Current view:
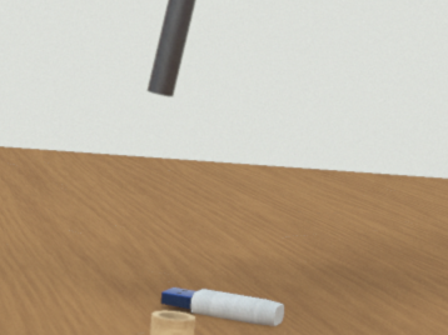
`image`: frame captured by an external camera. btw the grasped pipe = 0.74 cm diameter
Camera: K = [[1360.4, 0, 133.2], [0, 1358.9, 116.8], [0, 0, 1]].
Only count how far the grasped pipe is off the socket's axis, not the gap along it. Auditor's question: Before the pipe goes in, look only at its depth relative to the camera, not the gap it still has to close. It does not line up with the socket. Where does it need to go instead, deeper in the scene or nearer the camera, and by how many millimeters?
Nearer the camera, 9.8 mm

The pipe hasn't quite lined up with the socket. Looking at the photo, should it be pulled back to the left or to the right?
It should be pulled back to the right.

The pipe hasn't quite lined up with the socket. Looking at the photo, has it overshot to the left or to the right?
It has overshot to the left.

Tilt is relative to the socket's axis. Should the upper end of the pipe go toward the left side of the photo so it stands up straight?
Yes
